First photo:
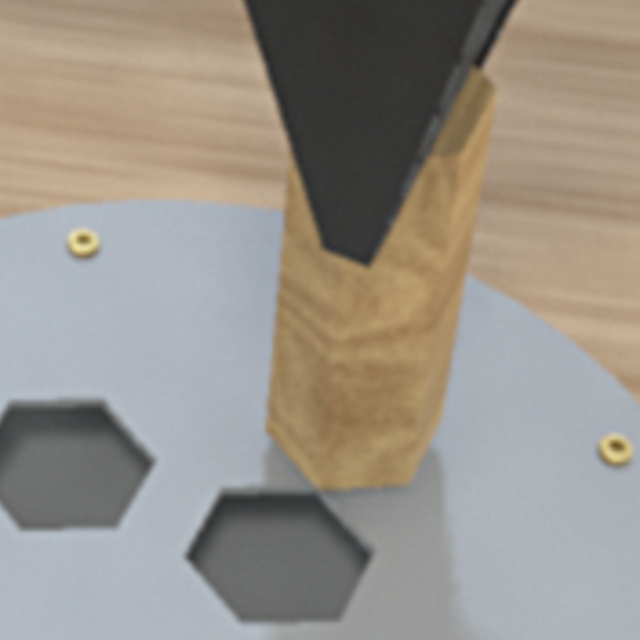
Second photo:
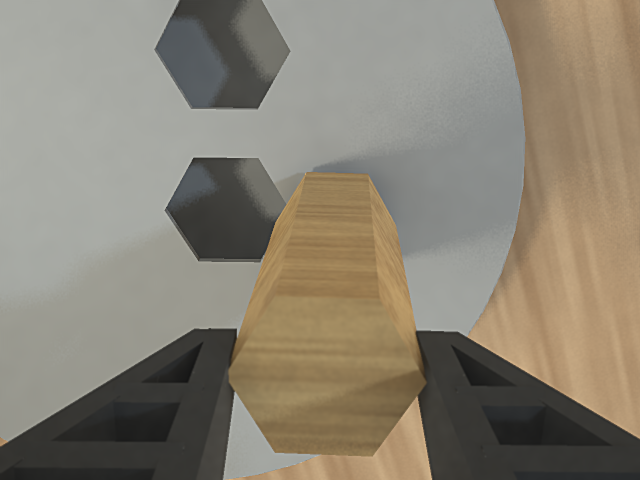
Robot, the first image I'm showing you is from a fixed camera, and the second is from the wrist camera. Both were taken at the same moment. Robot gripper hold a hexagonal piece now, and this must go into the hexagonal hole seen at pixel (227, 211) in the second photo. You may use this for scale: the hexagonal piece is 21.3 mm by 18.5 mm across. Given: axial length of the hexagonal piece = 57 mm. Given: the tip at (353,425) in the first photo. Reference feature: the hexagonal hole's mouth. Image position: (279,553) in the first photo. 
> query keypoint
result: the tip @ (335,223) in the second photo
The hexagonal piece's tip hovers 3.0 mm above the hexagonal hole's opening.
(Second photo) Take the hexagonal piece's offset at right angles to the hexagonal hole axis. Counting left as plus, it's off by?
-19 mm
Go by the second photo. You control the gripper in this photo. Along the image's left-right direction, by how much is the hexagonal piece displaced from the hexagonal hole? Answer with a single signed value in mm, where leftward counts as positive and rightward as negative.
-19 mm
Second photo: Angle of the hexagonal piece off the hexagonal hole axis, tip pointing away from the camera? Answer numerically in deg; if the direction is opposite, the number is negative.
2
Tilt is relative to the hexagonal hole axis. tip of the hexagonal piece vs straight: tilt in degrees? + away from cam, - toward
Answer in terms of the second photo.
+2°
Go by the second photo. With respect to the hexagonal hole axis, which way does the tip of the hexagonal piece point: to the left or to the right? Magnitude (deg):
2 degrees right
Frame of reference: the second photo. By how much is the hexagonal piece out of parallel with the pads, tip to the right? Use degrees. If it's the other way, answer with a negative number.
3
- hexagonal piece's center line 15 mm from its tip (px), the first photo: (363,347)
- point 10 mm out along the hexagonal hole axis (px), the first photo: (289,502)
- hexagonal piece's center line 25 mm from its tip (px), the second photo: (332,272)
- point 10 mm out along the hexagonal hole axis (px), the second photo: (220,229)
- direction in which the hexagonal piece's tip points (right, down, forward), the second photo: [0.04, -0.31, 0.95]
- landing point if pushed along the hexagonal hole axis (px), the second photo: (335,218)
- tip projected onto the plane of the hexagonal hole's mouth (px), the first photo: (350,440)
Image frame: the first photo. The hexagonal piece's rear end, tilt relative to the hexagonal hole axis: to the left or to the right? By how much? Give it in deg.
3 degrees left
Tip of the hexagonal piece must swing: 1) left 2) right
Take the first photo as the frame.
1
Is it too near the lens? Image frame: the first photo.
No
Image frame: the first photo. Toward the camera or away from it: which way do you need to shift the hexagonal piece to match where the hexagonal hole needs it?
Toward
